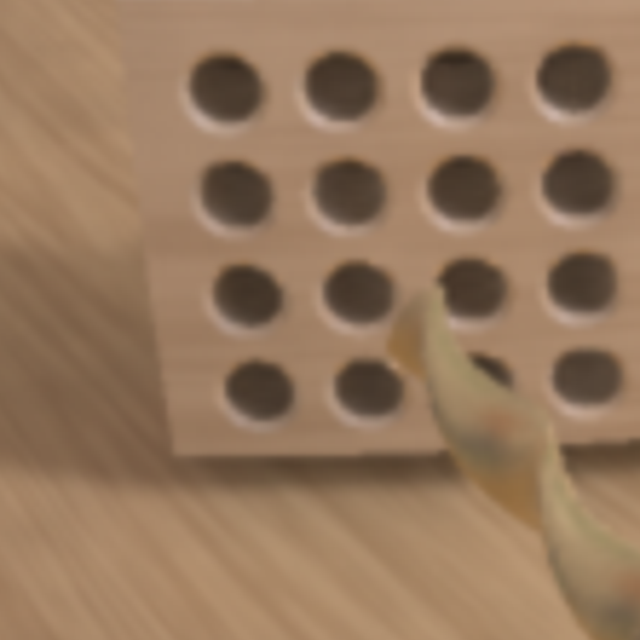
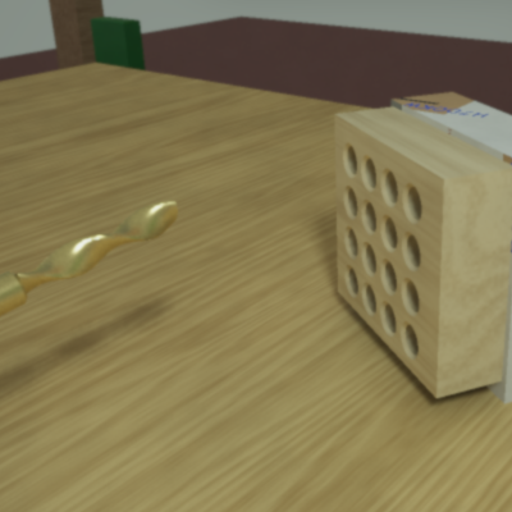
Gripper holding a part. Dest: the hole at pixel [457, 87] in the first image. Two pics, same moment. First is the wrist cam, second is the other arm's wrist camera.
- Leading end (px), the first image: (414, 322)
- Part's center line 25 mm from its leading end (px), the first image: (506, 444)
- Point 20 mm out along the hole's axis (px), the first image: (460, 134)
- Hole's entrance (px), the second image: (389, 187)
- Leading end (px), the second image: (172, 211)
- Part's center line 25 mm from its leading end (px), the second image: (112, 240)
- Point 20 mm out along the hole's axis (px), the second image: (341, 195)
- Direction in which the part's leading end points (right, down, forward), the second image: [0.70, -0.41, 0.58]
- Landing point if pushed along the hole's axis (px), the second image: (380, 179)
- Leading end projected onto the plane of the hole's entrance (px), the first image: (412, 81)

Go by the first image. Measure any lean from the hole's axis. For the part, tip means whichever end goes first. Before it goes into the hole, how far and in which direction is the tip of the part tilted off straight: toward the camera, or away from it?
8° toward the camera

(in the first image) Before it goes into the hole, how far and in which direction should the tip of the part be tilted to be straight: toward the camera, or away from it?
8° away from the camera

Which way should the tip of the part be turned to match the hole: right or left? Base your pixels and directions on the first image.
Right

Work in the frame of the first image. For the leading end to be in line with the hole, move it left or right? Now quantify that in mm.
7 mm right

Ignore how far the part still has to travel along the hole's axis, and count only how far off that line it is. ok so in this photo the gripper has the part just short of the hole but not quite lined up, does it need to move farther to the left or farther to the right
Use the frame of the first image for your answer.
farther to the right

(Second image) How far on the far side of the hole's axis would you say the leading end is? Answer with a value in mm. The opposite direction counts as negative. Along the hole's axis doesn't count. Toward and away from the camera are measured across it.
6

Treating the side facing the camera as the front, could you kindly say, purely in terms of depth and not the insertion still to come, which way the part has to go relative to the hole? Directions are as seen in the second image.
Toward the front
